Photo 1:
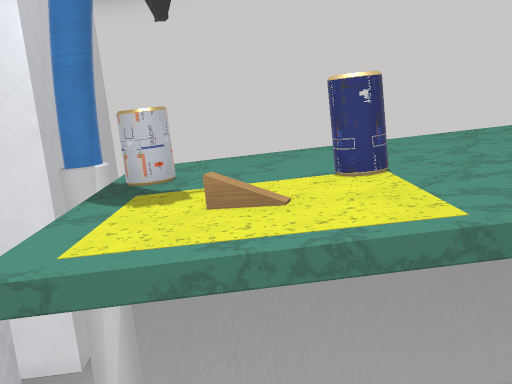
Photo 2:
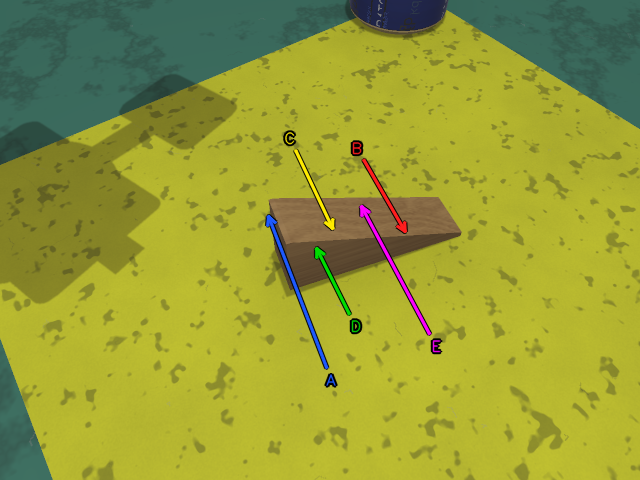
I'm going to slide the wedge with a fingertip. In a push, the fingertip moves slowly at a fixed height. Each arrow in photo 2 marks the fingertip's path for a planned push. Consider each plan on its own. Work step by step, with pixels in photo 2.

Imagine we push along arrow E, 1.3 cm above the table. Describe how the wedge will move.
Center of mass: (346, 234)
Path: (429, 333) to (361, 206)
Looking along the push, its line passes 1.2 cm right of the center of mass.
Pushing on the right turns it counterclockwise.
Answer: It slides, and turns counterclockwise by about 35° (seen from above).

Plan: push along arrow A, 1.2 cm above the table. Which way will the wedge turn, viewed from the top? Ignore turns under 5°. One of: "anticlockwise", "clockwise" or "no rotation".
Center of mass: (346, 234)
Path: (326, 367) to (268, 216)
Looking along the push, its line passes 2.9 cm left of the center of mass.
Pushing on the left turns it clockwise.
Answer: clockwise

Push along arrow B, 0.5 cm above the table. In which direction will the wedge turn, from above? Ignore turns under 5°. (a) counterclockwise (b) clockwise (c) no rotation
Center of mass: (346, 234)
Path: (363, 160) to (405, 231)
Looking along the push, its line passes 2.8 cm left of the center of mass.
Pushing on the left turns it clockwise.
Answer: b
